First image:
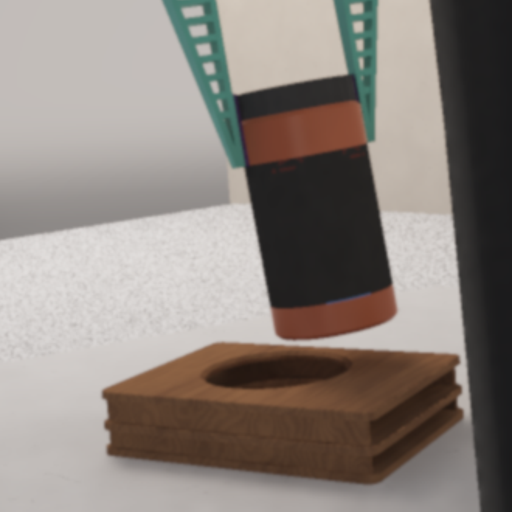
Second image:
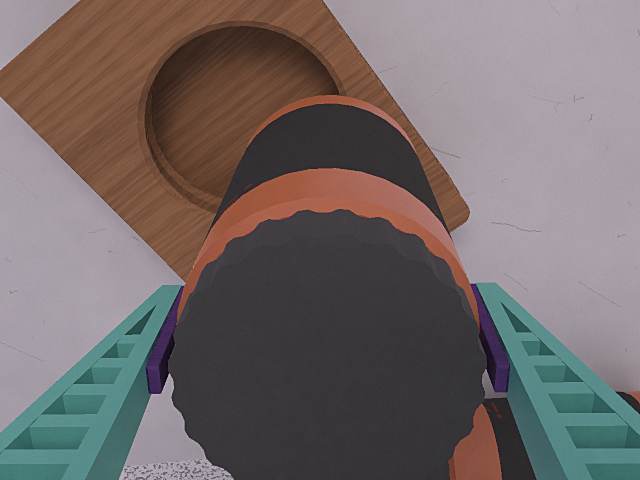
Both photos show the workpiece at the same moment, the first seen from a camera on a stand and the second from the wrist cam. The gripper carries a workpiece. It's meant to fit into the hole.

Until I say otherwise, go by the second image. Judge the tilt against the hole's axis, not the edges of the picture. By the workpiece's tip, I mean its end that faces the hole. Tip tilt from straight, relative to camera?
5.0° away from the camera.

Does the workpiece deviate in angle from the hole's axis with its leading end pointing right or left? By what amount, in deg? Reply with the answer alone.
right, 4.5°

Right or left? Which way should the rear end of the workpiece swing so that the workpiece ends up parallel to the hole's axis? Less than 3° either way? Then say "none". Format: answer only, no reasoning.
right

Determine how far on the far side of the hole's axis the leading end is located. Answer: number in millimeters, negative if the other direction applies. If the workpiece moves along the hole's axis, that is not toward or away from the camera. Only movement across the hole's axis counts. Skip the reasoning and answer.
14.1

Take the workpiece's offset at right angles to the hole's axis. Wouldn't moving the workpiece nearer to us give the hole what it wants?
Yes

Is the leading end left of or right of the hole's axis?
right

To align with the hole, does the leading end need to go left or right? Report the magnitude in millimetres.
left, 25.8 mm
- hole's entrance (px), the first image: [276, 368]
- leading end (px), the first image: [337, 326]
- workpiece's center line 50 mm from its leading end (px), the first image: [317, 219]
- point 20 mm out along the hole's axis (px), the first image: [273, 325]
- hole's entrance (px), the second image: [245, 130]
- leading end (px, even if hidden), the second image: [329, 185]
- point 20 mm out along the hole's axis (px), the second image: [243, 150]
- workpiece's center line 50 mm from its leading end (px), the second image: [328, 244]
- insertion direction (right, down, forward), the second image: [-0.06, -0.45, 0.89]
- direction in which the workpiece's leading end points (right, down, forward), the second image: [0.02, -0.37, 0.93]
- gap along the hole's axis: 17.9 mm
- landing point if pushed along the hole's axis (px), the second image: [325, 164]
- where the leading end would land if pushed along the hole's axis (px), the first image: [340, 364]

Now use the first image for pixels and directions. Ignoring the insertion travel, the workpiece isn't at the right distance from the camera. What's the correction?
Move it farther from the camera.

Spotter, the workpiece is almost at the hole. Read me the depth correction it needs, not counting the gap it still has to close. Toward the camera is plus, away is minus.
-1.5 mm
